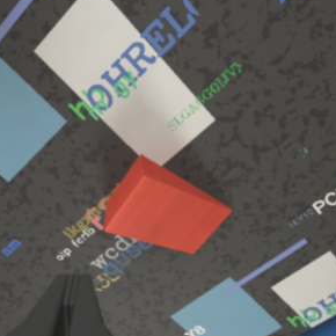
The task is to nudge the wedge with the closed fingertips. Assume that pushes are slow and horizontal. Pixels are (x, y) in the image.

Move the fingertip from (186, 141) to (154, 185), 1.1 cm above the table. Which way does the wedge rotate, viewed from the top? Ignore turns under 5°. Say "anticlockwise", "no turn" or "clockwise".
anticlockwise
